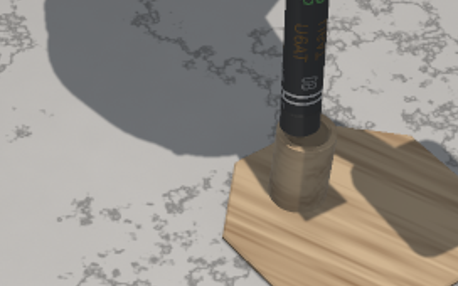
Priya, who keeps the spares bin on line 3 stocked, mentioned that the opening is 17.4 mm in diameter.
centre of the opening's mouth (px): (307, 130)
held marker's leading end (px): (299, 126)
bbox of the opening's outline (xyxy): [284, 114, 329, 146]
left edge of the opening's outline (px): (284, 127)
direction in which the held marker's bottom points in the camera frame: [0.03, 0.67, 0.74]
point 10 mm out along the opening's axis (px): (310, 110)
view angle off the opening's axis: 48°
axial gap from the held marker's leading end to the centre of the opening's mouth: 4.5 mm
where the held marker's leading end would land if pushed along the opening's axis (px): (298, 135)
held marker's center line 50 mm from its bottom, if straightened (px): (316, 21)
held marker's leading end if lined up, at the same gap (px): (308, 121)
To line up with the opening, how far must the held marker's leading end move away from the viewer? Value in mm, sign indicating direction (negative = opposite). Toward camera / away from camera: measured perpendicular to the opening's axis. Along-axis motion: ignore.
3.4
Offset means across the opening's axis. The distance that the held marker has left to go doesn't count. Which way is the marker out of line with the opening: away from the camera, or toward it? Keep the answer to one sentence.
It is out of line toward the camera.
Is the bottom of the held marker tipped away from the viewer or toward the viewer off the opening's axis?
toward
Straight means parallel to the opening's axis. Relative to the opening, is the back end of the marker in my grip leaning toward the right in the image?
No
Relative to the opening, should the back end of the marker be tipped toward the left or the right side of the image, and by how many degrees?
Toward the right side, 5 degrees
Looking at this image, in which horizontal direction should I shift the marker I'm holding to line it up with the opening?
To the right.
